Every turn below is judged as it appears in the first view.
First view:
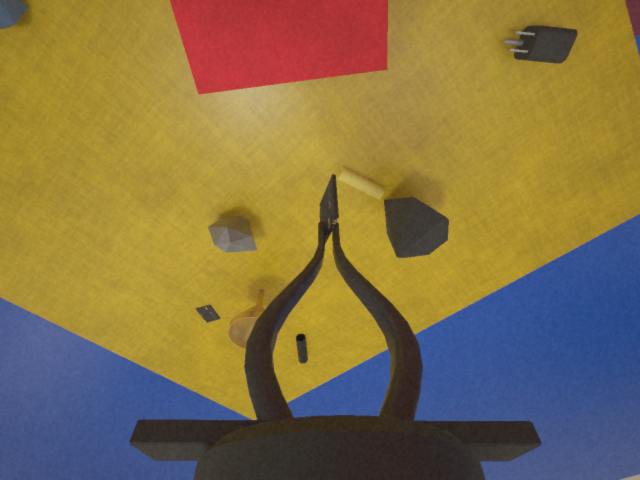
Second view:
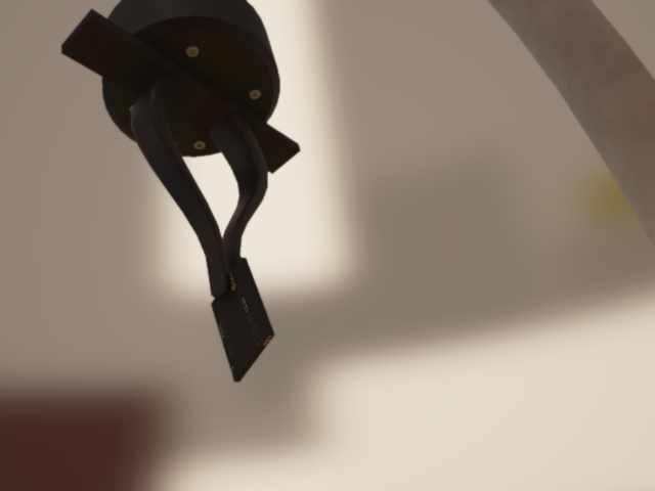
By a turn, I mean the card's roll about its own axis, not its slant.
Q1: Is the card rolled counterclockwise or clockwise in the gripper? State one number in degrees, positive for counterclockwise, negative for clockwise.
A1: -15

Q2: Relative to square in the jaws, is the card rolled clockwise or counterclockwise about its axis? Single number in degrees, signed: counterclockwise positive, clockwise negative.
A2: -15
